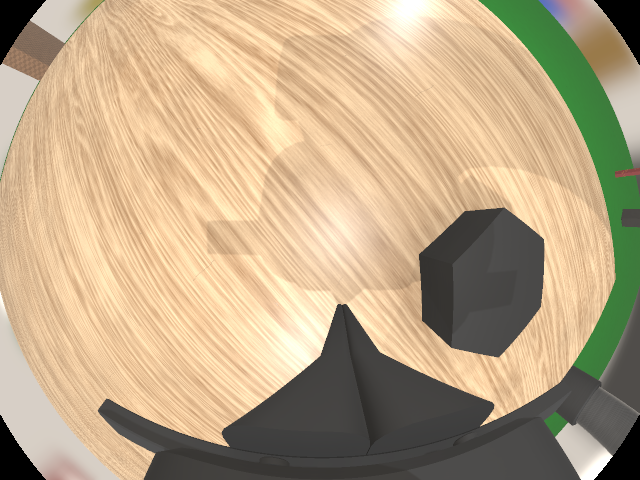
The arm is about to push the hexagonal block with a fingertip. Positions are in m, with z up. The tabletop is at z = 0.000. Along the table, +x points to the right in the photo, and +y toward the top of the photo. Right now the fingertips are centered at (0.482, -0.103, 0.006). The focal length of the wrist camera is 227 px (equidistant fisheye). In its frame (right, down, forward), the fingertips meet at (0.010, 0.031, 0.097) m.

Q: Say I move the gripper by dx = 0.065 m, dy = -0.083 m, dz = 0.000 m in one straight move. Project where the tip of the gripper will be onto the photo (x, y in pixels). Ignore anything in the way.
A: (435, 416)

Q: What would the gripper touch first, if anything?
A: Nothing

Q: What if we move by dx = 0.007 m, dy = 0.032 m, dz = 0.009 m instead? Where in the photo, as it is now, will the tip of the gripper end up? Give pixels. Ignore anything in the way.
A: (363, 239)

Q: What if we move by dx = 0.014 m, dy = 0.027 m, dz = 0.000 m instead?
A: (375, 248)

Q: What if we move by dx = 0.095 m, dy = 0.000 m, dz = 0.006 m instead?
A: (510, 296)
